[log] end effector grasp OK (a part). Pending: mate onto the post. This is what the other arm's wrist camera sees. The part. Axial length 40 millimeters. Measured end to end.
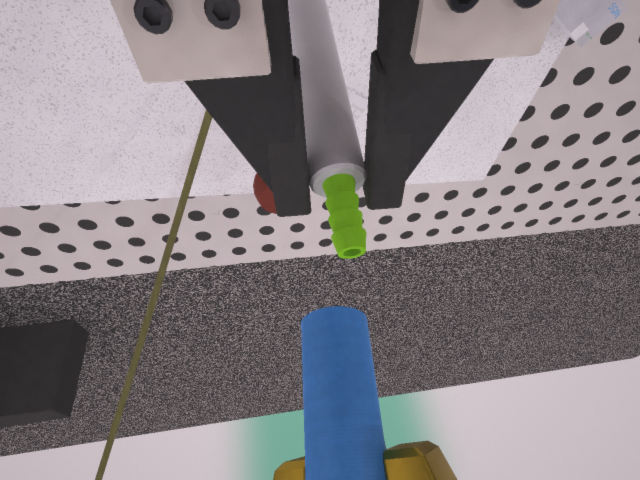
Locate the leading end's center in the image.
[333, 319]
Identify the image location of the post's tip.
[352, 252]
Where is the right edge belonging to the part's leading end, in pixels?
[366, 316]
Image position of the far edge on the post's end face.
[352, 258]
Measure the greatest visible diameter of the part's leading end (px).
66 px
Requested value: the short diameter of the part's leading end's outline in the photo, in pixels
27 px
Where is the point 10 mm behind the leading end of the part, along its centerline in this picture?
[340, 394]
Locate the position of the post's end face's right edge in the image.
[366, 250]
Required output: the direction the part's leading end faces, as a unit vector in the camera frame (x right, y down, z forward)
[-0.06, -0.80, 0.59]
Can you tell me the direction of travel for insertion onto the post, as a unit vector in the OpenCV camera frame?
[-0.13, -0.89, 0.44]
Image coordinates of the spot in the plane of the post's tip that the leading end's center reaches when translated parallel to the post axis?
[320, 231]
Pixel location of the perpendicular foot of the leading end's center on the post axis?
[366, 330]
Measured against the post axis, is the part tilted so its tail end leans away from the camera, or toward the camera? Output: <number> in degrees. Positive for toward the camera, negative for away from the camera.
10
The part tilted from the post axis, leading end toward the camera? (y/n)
no
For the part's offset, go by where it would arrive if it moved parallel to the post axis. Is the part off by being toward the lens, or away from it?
Toward the lens, 10 mm.
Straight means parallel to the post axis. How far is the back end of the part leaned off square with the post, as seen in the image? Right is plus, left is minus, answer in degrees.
-3°
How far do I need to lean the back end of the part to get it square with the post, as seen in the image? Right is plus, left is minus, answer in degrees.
3°
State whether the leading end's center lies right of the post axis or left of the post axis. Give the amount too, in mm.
left, 5 mm
